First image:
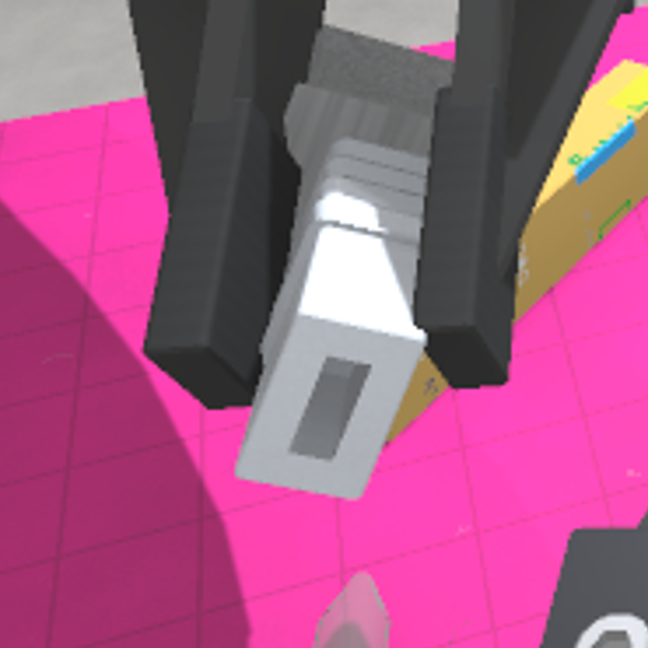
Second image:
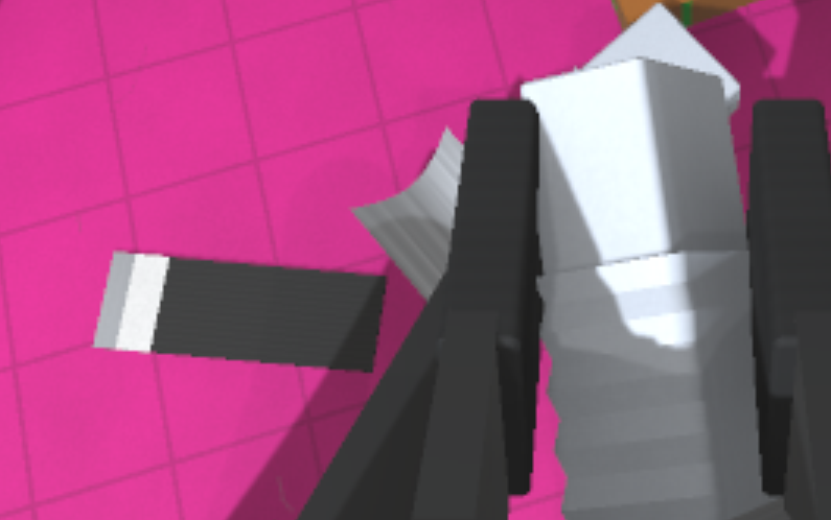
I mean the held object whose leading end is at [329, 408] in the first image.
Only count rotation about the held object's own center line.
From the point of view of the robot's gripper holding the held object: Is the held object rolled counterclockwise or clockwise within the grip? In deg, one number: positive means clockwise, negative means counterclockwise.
-25
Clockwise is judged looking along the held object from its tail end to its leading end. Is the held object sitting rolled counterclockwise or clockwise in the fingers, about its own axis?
counterclockwise
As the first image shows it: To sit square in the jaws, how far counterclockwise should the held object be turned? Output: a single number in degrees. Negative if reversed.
25
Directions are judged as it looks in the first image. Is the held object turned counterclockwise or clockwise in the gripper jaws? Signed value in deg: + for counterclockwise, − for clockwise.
-25
